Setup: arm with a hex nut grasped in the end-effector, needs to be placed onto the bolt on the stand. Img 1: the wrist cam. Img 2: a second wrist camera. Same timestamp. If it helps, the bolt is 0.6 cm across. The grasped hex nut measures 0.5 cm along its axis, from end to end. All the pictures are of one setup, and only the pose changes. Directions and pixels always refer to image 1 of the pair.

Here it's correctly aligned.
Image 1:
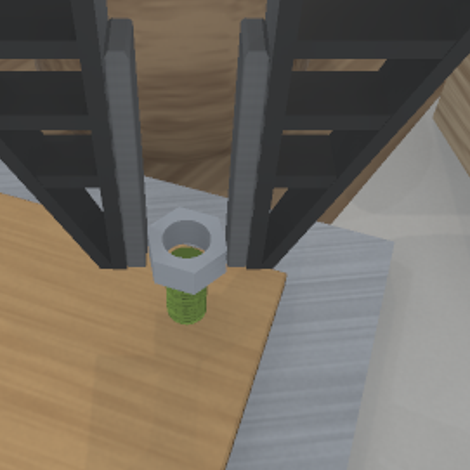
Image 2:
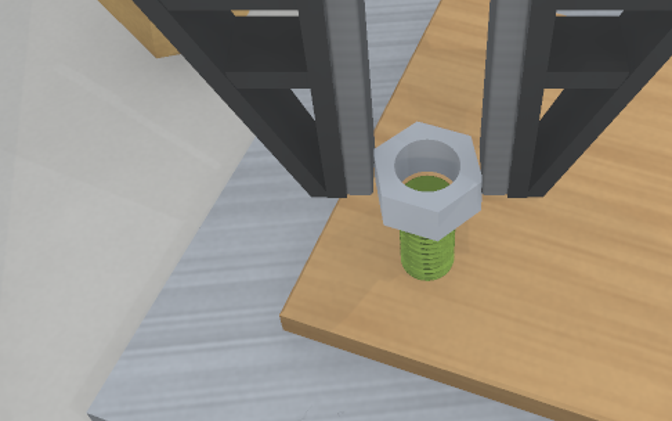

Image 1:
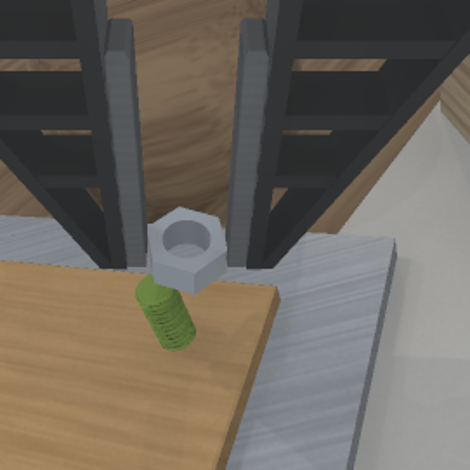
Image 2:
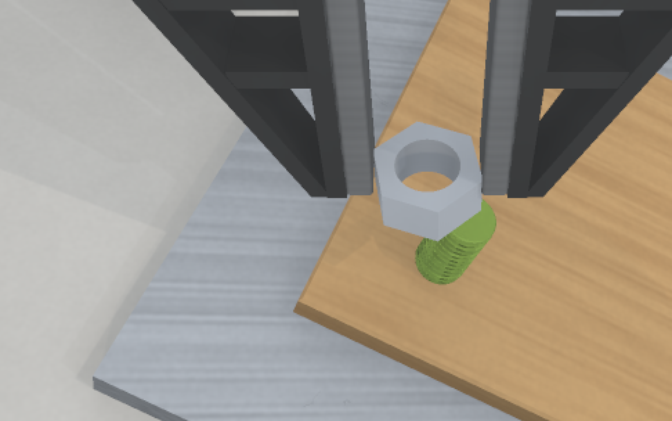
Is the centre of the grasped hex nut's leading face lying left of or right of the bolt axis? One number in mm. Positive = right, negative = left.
5.5
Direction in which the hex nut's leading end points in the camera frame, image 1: [0.00, 0.62, 0.79]

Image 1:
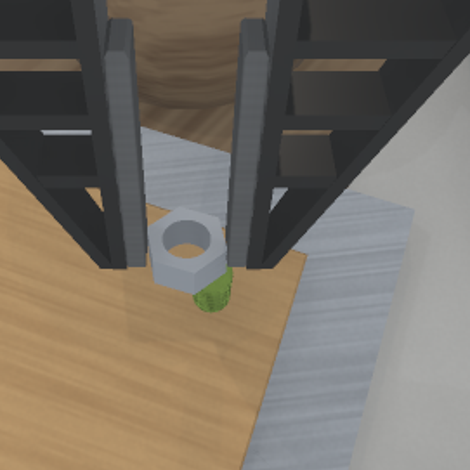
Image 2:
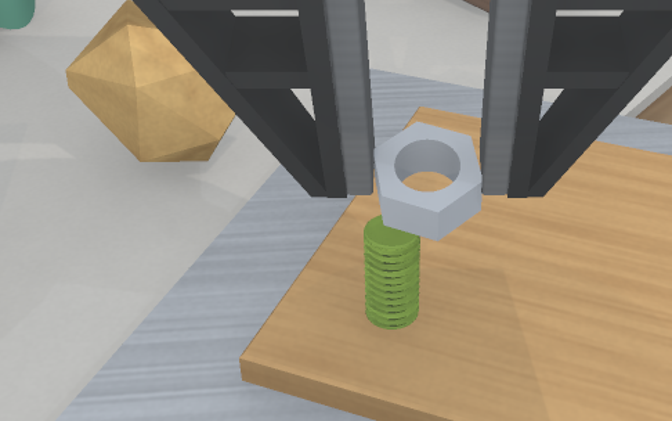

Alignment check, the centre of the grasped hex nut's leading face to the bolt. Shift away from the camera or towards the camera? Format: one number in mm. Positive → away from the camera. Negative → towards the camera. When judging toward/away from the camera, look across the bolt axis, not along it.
-0.2

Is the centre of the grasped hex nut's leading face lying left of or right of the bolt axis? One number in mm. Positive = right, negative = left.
-3.5
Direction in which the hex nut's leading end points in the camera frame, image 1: [0.00, 0.62, 0.79]
